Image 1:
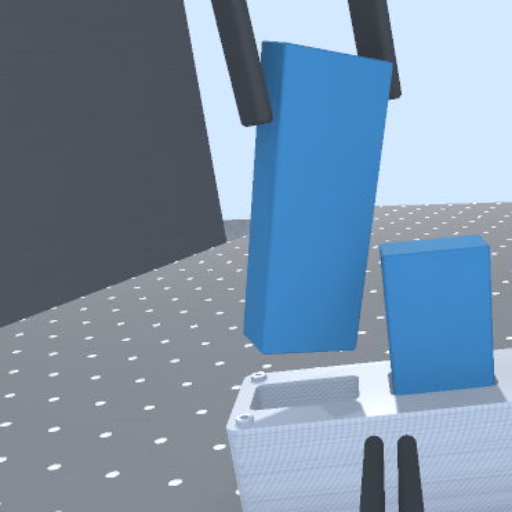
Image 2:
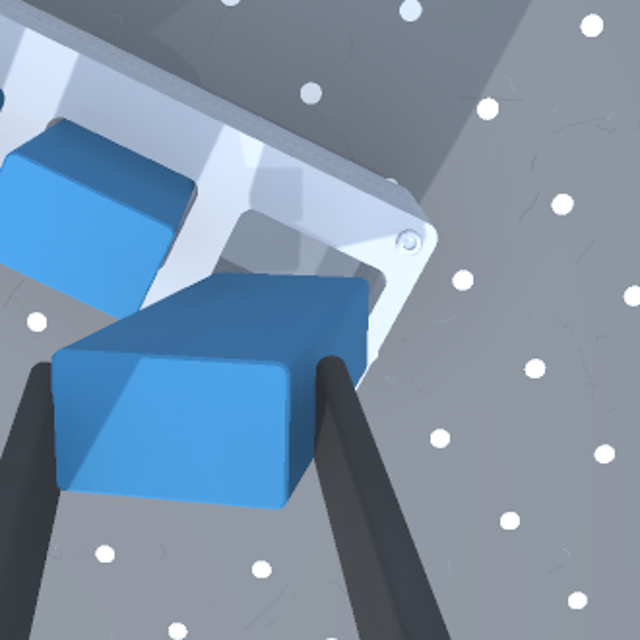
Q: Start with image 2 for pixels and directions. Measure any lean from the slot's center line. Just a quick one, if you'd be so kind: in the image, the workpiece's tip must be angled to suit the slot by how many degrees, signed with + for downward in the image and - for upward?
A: -6.5°

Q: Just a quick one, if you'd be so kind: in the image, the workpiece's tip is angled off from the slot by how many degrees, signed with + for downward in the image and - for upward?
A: +6.5°

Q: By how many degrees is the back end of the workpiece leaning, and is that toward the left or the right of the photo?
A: 11.5°, toward the left.

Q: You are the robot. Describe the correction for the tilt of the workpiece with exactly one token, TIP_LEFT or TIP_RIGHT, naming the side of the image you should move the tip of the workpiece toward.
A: TIP_LEFT

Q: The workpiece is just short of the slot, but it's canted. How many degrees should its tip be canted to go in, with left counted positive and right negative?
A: +11.5°

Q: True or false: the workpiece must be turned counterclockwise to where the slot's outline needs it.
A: False

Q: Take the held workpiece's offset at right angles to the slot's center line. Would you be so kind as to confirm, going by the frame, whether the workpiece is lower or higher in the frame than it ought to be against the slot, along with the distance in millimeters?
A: Lower, 3.6 mm

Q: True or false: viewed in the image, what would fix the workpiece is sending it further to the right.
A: True

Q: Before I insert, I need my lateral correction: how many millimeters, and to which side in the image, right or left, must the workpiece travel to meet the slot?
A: 1.7 mm, right

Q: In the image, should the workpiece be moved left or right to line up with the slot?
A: Right
